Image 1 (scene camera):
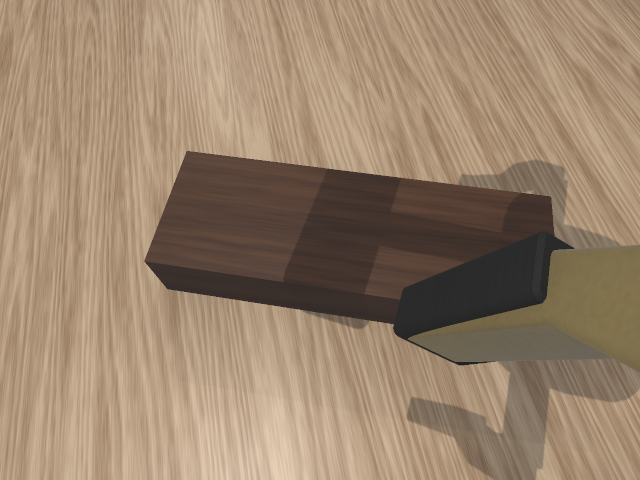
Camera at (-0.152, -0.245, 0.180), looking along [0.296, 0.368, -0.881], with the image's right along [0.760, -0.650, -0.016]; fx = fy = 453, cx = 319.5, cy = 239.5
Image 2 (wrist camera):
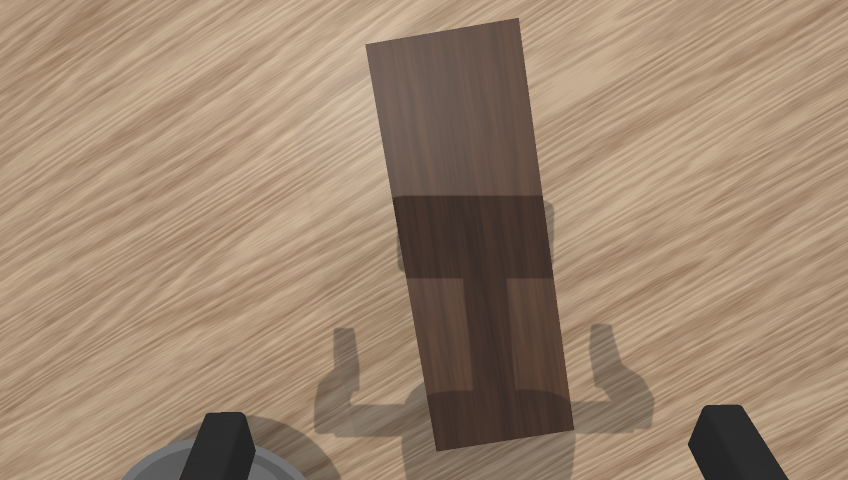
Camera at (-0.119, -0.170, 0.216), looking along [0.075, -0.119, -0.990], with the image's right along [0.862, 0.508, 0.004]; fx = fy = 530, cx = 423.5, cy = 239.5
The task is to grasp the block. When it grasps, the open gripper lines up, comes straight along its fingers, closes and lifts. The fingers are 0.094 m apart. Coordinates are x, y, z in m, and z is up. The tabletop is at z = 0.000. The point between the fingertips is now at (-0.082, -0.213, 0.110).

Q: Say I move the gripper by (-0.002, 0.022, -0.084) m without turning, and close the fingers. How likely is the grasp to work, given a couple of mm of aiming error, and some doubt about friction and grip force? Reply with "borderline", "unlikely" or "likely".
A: borderline

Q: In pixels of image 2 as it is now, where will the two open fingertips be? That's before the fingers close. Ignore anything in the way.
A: (346, 265) and (604, 261)

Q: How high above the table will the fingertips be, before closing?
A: 0.027 m
